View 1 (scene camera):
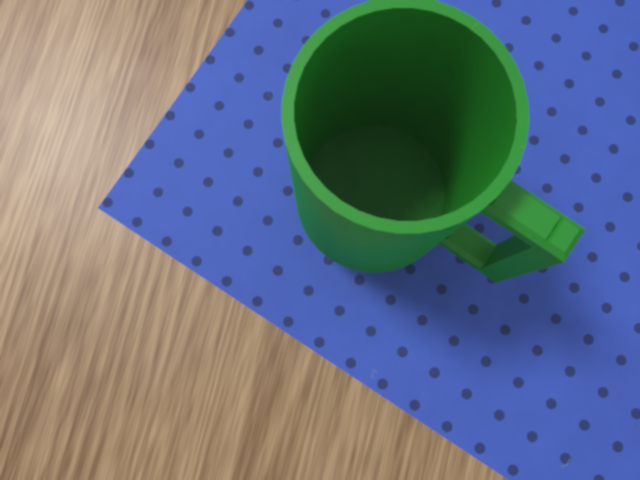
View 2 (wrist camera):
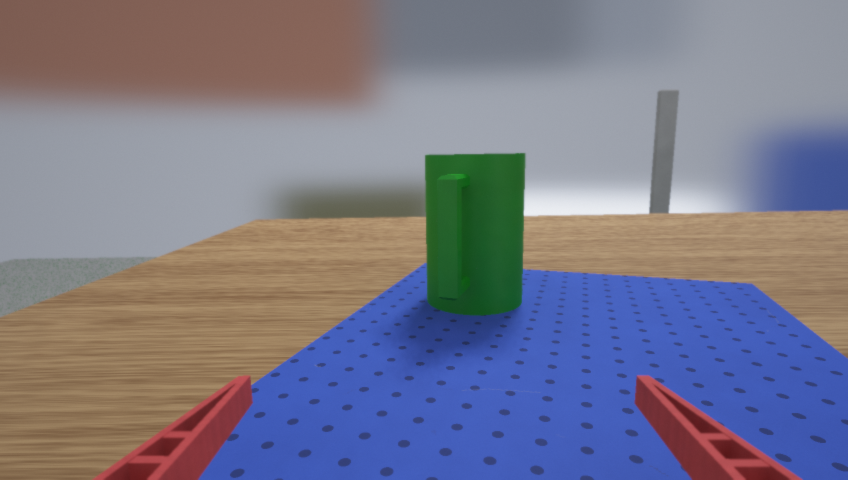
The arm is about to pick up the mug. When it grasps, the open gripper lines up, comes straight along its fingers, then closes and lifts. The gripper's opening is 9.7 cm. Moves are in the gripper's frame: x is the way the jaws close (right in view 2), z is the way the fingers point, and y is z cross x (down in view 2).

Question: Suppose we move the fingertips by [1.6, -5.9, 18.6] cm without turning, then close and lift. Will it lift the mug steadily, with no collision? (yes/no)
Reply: no

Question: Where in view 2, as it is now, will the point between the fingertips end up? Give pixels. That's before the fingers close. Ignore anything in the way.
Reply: [464, 153]

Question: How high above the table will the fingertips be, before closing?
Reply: 10.5 cm

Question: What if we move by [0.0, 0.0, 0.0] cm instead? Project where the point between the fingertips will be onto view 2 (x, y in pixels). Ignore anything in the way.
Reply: [440, 389]

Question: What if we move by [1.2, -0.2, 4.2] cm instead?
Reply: [476, 323]

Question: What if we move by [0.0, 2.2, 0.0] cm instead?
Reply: [441, 466]
